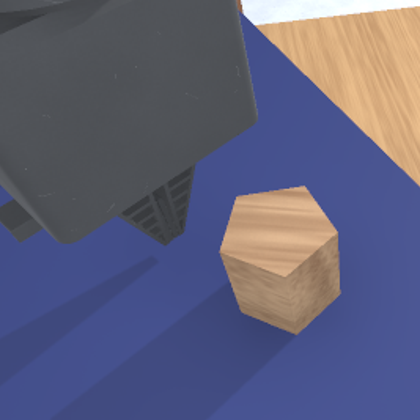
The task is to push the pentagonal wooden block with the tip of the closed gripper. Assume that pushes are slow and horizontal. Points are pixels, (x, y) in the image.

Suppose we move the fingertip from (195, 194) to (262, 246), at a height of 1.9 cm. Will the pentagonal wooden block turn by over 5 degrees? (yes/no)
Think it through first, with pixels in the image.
In the image, it goes mostly right.
The center of mass is at (283, 261).
The push's line passes through the center of mass.
Pushing right, through the center of mass, slides it with almost no turn.
Answer: no
